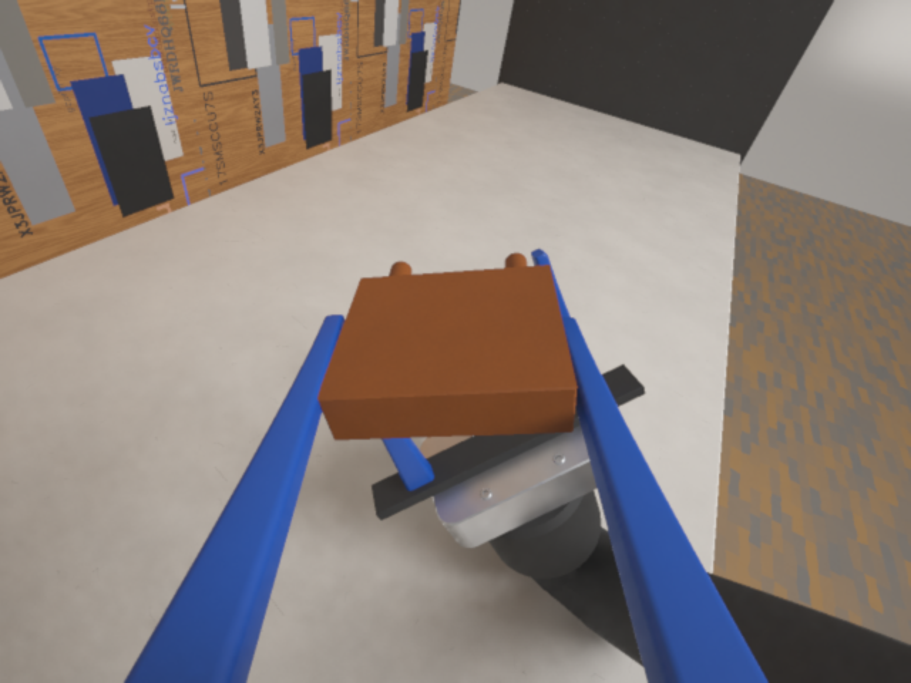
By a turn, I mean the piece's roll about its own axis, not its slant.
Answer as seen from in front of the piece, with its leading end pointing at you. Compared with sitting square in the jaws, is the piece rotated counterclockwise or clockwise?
Clockwise
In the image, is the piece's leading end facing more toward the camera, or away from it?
Away
